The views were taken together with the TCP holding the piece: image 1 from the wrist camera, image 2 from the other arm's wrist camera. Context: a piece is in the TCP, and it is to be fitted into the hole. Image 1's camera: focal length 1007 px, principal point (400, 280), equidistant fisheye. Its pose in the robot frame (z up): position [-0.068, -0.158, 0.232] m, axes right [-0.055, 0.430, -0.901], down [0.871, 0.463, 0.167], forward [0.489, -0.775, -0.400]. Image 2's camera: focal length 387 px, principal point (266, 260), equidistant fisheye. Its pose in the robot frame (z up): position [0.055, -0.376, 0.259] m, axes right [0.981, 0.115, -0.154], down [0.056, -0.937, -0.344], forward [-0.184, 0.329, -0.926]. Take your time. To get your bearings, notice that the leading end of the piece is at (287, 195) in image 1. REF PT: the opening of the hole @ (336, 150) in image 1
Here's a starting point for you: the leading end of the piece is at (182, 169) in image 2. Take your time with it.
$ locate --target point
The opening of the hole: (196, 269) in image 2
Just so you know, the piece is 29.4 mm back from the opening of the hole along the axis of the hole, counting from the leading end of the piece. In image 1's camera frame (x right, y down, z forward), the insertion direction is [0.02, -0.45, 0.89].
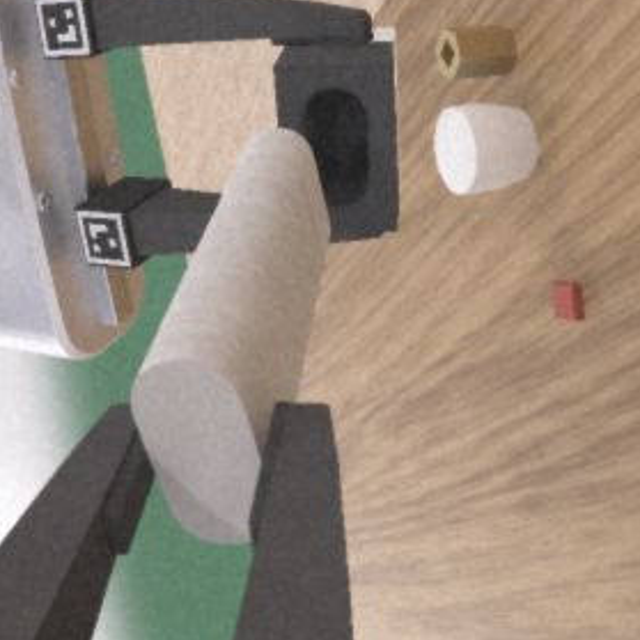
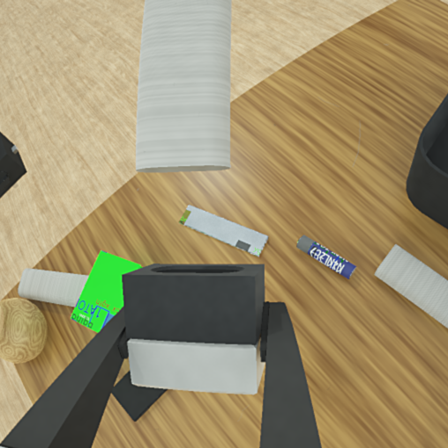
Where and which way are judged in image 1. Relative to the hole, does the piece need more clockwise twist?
Yes.
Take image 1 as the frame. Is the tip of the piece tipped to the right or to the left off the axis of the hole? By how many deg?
0°
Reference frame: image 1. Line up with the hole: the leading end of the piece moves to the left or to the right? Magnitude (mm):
Right, 7 mm
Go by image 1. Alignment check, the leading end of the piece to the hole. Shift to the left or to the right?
Right
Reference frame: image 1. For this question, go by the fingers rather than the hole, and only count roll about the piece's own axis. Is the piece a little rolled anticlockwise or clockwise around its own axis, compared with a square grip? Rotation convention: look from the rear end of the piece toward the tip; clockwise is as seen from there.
Anticlockwise
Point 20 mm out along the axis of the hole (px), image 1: (328, 184)
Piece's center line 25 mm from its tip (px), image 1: (269, 252)
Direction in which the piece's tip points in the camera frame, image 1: [0.02, -0.45, 0.89]
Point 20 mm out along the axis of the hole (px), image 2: (195, 202)
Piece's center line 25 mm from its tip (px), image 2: (183, 85)
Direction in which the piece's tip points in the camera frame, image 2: [0.01, 0.99, 0.12]
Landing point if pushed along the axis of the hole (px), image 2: (184, 272)
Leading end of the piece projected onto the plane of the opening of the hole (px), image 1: (304, 144)
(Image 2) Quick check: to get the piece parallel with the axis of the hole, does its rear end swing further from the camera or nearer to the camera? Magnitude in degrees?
0°
